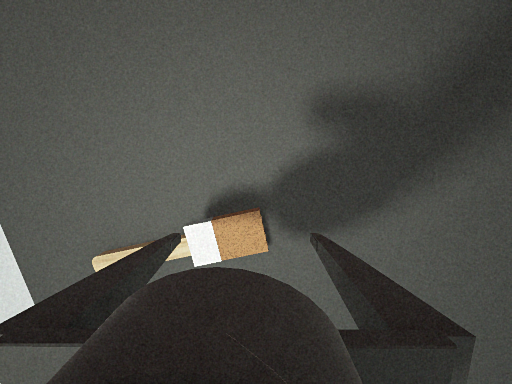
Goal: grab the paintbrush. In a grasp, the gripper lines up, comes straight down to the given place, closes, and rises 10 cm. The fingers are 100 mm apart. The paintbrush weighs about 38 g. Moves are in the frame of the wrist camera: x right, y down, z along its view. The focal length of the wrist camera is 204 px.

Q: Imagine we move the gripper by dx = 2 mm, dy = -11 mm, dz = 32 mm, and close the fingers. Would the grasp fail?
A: Yes.

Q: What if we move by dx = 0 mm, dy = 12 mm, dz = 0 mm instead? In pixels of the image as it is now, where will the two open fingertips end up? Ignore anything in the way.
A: (180, 252) and (310, 252)

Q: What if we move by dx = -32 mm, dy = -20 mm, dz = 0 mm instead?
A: (139, 211) and (268, 210)

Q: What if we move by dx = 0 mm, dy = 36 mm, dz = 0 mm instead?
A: (180, 283) and (310, 283)
